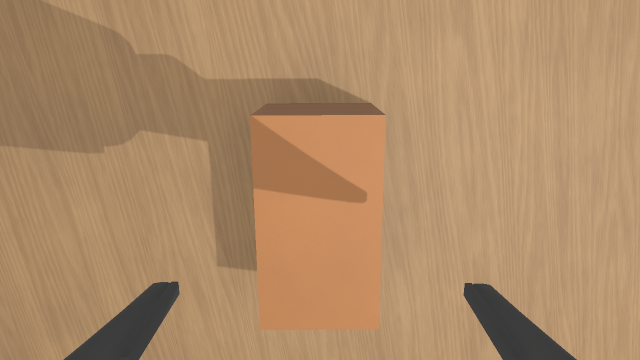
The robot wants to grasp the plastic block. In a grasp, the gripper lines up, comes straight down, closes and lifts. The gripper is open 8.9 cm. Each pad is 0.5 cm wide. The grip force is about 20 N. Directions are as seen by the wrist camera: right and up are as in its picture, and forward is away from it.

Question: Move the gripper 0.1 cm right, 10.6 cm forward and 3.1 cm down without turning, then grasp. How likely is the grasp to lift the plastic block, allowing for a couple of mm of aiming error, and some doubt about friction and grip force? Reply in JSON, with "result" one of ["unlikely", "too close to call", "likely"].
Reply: {"result": "too close to call"}
